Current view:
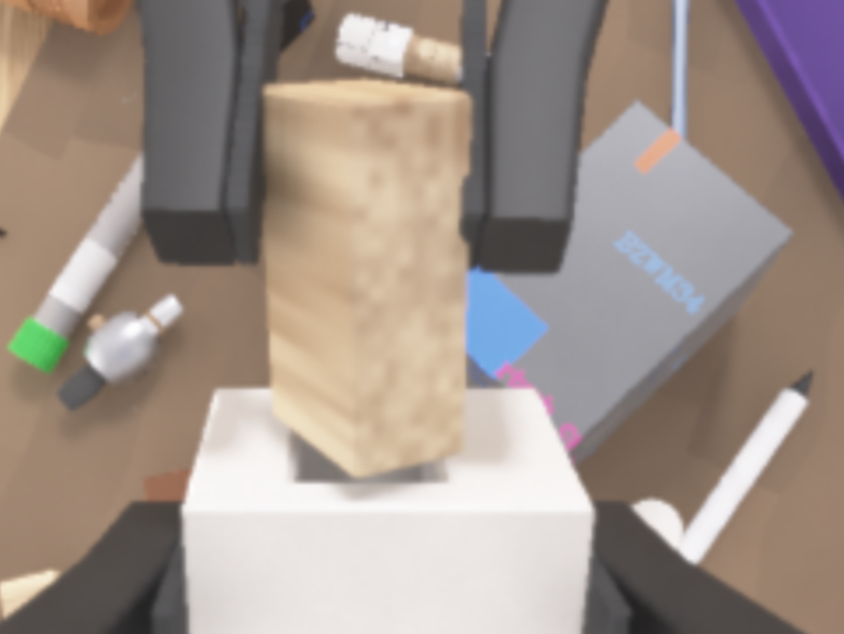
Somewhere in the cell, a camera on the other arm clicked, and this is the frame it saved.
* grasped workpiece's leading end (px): x=363, y=436
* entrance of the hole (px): x=364, y=438
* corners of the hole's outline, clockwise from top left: x=299, y=402, x=424, y=402, x=440, y=480, x=294, y=480
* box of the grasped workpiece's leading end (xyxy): [280, 401, 455, 478]
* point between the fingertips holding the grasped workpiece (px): x=354, y=243
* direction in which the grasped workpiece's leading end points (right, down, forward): [0.03, 0.93, 0.37]
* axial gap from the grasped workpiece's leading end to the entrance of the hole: 2.7 mm
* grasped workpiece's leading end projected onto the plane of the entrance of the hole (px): x=363, y=458
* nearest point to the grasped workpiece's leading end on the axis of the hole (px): x=364, y=416

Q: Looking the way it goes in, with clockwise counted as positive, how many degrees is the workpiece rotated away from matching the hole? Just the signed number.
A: -27

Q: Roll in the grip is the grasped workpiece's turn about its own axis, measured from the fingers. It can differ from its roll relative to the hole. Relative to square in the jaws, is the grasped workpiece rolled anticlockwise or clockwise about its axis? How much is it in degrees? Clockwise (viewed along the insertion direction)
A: anticlockwise, 31°

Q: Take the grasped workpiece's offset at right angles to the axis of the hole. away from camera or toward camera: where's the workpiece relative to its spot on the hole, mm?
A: toward camera, 6.0 mm

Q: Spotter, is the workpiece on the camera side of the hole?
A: Yes

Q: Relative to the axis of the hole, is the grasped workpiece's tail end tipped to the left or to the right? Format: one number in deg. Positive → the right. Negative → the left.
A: -1

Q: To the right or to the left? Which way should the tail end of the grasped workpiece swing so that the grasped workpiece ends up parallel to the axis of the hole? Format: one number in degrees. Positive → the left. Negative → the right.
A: -1

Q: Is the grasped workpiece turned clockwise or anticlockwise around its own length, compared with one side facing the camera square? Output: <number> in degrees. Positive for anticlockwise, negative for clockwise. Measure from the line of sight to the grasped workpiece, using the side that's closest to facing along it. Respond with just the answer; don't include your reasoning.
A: 28
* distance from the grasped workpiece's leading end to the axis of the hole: 6.0 mm
